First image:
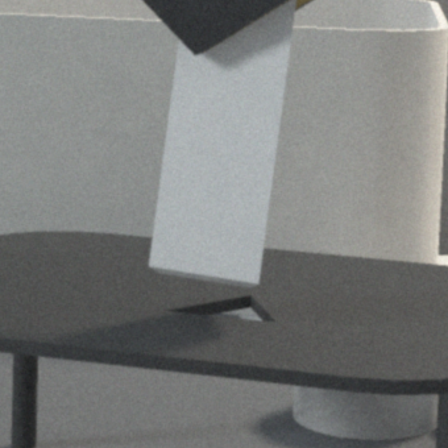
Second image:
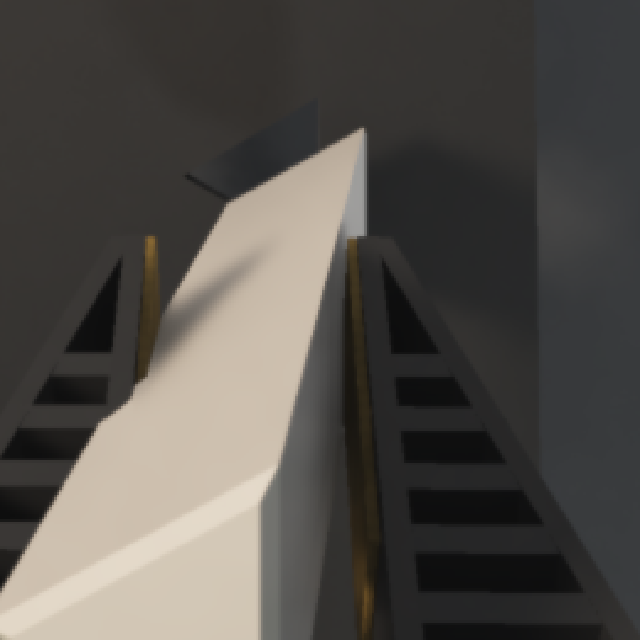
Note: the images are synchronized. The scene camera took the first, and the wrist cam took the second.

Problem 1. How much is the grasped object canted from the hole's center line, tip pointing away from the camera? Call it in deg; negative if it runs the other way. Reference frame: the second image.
4
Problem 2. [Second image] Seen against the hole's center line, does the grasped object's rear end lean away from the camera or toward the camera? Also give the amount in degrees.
toward, 4°
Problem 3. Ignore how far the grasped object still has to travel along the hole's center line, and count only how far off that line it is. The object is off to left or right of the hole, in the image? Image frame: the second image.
Right
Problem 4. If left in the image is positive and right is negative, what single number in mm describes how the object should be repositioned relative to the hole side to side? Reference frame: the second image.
+5 mm
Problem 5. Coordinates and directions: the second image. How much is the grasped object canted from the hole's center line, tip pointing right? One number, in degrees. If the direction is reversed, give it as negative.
7
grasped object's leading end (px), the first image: (213, 278)
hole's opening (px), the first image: (231, 309)
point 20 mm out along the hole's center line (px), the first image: (235, 189)
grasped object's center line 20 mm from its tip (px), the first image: (229, 155)
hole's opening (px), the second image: (273, 176)
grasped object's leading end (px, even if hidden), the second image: (319, 205)
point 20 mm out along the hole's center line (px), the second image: (276, 232)
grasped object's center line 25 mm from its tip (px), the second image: (299, 269)
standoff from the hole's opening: 6 mm
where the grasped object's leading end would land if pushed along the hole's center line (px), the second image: (317, 189)
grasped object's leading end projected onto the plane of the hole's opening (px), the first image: (211, 315)
